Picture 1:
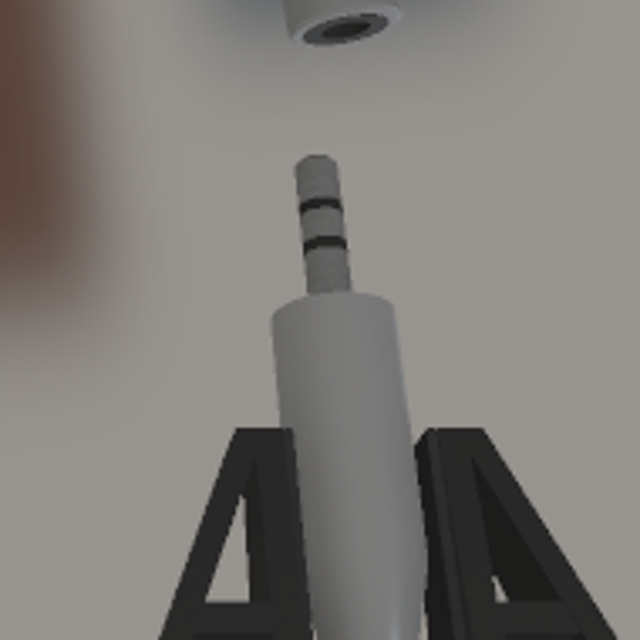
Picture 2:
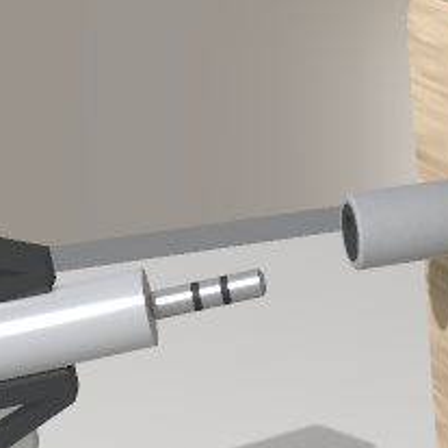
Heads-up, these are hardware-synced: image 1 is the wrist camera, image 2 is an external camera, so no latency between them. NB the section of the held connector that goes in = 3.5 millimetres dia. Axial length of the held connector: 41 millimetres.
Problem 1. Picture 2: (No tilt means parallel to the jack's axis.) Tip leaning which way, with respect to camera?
Toward the camera.

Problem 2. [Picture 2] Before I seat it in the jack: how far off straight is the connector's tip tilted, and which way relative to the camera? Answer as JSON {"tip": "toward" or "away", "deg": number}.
{"tip": "toward", "deg": 16}

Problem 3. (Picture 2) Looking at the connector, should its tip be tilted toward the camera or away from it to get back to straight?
away

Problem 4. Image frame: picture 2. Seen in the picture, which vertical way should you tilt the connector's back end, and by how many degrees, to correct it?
Up, 4°

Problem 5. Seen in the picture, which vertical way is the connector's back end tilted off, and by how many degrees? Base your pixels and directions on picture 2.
Down, 4°

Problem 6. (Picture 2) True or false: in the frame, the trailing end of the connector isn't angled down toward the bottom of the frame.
False

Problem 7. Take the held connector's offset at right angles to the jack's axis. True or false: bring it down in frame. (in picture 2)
False

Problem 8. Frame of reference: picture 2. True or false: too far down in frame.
True

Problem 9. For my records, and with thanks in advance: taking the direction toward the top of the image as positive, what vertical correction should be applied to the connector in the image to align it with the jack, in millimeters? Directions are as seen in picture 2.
+4.4 mm
